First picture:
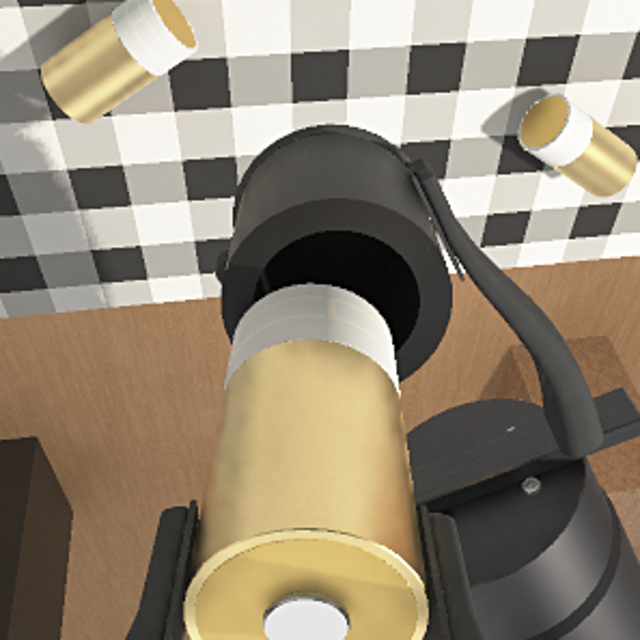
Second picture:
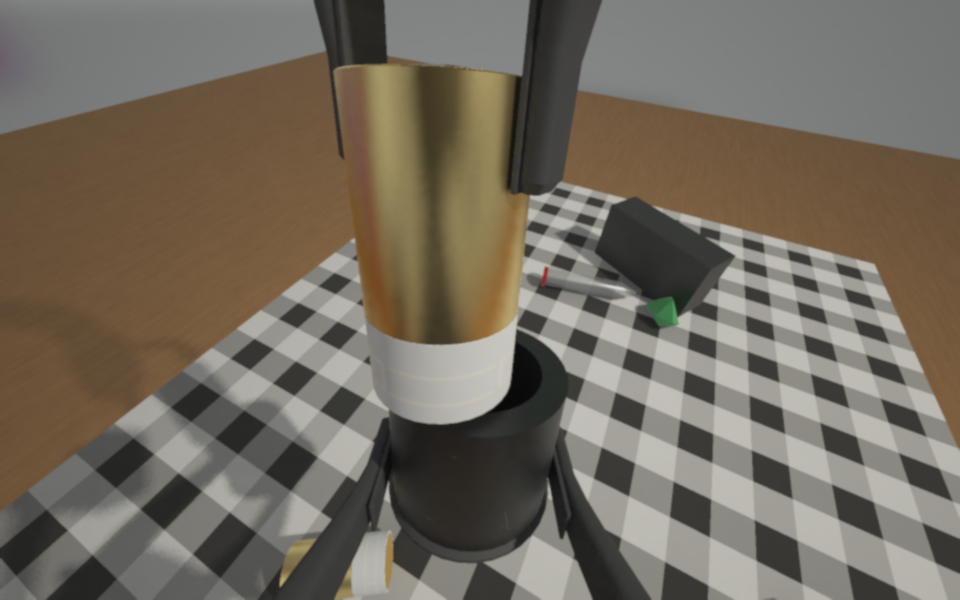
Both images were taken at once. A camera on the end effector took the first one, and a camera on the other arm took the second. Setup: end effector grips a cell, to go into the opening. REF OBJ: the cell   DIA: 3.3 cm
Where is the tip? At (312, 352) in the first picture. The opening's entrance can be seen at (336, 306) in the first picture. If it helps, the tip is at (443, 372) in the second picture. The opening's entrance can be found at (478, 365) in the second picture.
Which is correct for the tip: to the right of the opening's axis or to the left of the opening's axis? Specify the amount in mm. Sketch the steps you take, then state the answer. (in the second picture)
Tip at (443, 372), opening at (478, 365)
Gap along the axis ≈ 2.2 mm
Pushed straight in, it lands at (442, 379)
Its miss has a component of 34.5 px to the left
Scale that way ≈ 3.9 px/mm
Offset = 34.5 / 3.9 = 8.8 mm
Final answer: left, 8.8 mm
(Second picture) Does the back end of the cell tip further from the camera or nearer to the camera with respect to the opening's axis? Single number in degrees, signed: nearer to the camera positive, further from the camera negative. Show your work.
If it were straight, the cell would be seen about 51° from end-on
It's seen about 51° from end-on
Its back end leans 51 - 51 = 0°
Final answer: 0
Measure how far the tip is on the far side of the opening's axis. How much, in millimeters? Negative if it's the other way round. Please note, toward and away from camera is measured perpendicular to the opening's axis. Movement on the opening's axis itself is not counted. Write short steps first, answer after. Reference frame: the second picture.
The second picture: tip at (443, 372), opening at (478, 365)
The first picture: tip at (312, 352), opening at (336, 306)
Let g be the gap along the axis, d the offset away from the second picture's camera, and s the offset to the right in the second picture
s ≈ -8.8 mm
In the second picture it looks -2.3 mm out along the axis: 0.79 g + 0.61 d + 0.04 s = -2.3
In the first picture it looks 9.2 mm out along the axis: 0.51 g - 0.79 d - 0.35 s = 9.2
Solving: g = 2.3 mm, d = -6.2 mm
Final answer: -6.2
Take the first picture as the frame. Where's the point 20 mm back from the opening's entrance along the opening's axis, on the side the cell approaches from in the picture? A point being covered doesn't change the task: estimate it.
(340, 362)
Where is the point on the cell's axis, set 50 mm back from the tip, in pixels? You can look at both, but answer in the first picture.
(307, 551)
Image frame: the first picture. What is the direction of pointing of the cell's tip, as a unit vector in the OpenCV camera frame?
[0.00, -0.46, 0.89]
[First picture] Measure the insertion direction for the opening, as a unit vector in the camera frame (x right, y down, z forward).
[-0.02, -0.44, 0.90]
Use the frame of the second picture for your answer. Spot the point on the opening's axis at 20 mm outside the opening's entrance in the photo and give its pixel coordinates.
(483, 298)
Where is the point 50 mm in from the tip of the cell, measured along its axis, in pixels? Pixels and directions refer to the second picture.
(441, 151)
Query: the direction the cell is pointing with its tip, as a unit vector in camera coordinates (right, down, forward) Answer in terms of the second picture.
[-0.04, 0.89, 0.46]
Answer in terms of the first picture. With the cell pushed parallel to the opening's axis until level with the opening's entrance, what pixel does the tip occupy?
(312, 346)
